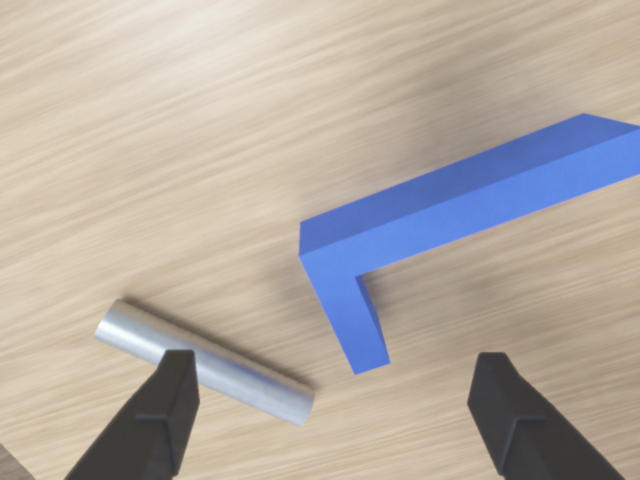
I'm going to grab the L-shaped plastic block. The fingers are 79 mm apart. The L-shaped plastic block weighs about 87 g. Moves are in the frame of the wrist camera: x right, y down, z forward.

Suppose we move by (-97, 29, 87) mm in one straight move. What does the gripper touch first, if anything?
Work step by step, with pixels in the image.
Path of the gripper's tip: (336, 378) to (134, 378)
Height above the table: 82 mm to 11 mm
After 117 mm, a finger hits the solid steel rod at (241, 394).
Answer: The solid steel rod

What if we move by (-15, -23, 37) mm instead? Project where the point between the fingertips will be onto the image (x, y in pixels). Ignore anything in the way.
(292, 284)

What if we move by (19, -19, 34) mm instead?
(383, 296)

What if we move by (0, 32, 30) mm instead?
(333, 439)

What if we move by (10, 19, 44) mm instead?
(356, 388)
